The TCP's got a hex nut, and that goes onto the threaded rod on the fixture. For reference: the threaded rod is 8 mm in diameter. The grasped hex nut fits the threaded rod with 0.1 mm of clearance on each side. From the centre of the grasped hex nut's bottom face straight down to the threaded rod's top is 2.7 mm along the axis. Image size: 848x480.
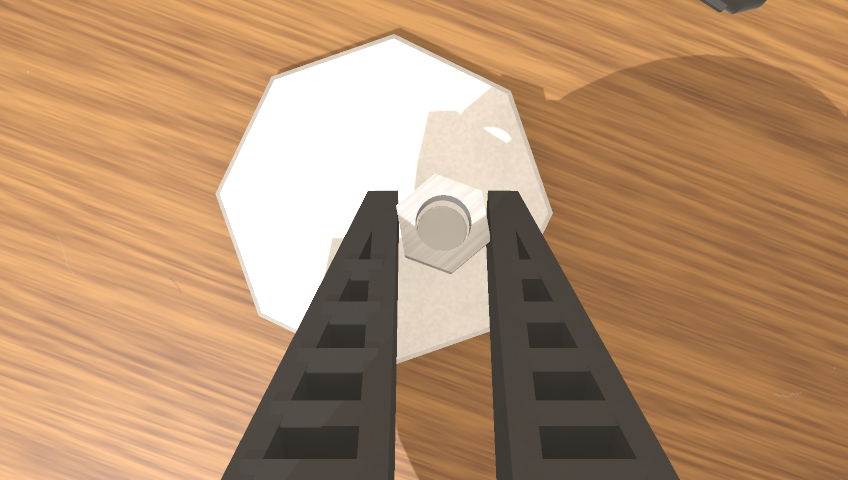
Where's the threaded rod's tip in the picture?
(442, 231)
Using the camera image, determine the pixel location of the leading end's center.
(442, 227)
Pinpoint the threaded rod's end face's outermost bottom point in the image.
(442, 255)
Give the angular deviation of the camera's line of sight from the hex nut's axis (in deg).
5.3°
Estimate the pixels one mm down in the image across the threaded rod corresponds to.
6.4
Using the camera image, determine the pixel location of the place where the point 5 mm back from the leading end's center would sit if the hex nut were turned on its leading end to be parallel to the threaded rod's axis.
(443, 227)
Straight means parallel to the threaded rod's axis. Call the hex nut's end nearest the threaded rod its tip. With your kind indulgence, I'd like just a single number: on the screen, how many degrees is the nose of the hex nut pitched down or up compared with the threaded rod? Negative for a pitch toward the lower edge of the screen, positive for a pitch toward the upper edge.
-5.7°
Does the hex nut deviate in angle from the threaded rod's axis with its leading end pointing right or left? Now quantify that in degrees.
right, 0.8°
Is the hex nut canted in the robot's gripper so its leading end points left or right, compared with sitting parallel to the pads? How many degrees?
0.0°
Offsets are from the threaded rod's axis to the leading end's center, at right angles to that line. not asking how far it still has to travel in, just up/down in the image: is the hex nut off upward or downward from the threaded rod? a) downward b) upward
b
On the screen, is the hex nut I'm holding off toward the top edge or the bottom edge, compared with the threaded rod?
top
